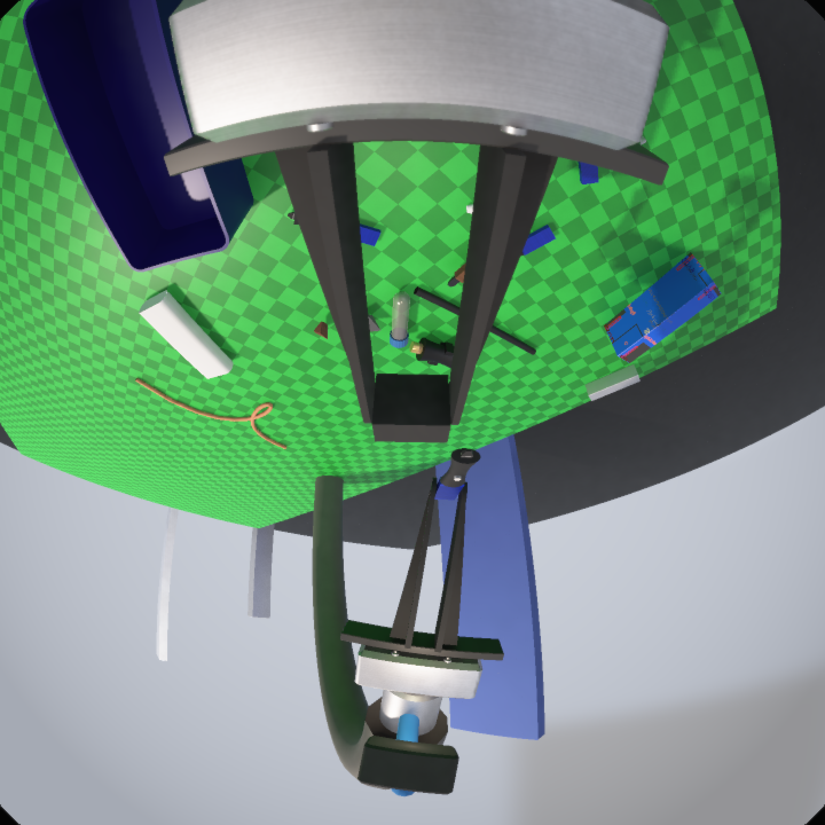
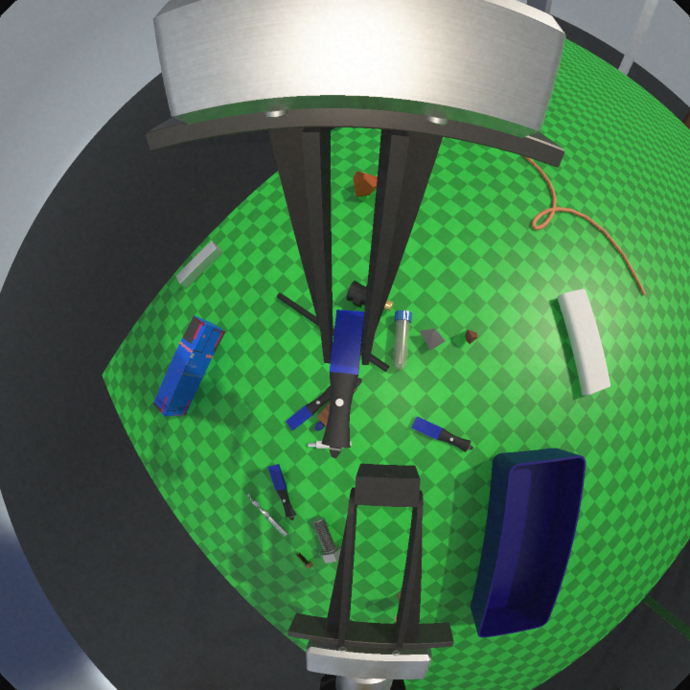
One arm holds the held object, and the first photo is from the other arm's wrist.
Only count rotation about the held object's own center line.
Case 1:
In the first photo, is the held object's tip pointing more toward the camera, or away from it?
toward

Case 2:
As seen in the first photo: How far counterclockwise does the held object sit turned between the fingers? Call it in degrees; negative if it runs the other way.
7
